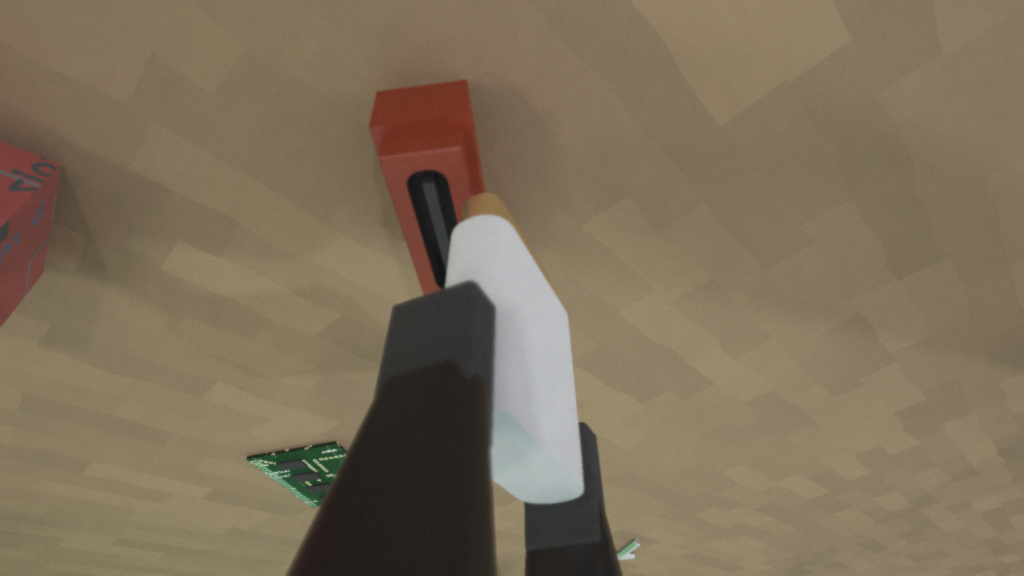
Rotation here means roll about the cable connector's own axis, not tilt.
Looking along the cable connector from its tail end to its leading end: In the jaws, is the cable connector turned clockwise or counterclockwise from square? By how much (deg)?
0°
